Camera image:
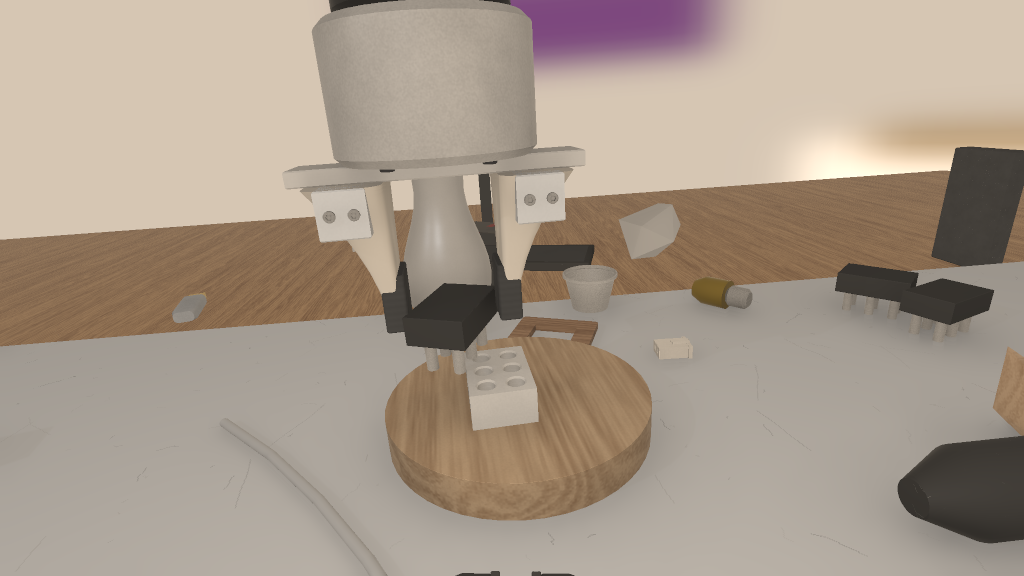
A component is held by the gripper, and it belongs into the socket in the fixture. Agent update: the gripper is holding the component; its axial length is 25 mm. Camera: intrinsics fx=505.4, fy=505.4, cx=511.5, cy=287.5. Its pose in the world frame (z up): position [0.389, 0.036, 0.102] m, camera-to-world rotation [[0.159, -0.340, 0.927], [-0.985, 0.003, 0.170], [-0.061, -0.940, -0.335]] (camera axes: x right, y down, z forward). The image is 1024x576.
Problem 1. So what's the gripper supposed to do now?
Roll the component 26.7 degrees counterclockwise, as seen from its top. Move the component 15.8 mm right and 4.8 mm toward the camera. Then guide it straight in.
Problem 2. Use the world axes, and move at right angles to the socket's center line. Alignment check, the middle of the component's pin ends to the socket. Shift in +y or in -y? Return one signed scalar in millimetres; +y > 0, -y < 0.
-16.5
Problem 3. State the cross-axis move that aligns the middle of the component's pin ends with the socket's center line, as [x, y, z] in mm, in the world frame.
[-0.5, -16.5, 0.0]
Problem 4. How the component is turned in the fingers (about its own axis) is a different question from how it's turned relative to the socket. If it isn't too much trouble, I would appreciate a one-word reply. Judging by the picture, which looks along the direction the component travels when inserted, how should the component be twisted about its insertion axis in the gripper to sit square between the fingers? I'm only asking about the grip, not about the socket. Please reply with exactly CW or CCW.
CCW
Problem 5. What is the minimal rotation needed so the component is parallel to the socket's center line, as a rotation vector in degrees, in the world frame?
[1, 2, 0]
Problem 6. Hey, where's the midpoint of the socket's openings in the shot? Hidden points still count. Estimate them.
(497, 369)
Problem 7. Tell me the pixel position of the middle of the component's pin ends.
(458, 355)
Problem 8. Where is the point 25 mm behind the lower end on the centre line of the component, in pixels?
(451, 301)
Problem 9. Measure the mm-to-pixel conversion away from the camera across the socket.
1.1
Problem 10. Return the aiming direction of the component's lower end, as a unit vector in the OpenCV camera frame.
[0.08, 0.93, 0.36]
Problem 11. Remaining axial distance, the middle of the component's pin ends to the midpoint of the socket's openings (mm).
5.8 mm
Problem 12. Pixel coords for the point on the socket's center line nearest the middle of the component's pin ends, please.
(496, 356)
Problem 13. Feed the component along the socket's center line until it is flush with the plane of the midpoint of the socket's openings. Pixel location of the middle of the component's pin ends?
(460, 367)
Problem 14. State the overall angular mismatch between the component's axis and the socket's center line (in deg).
2.1 degrees
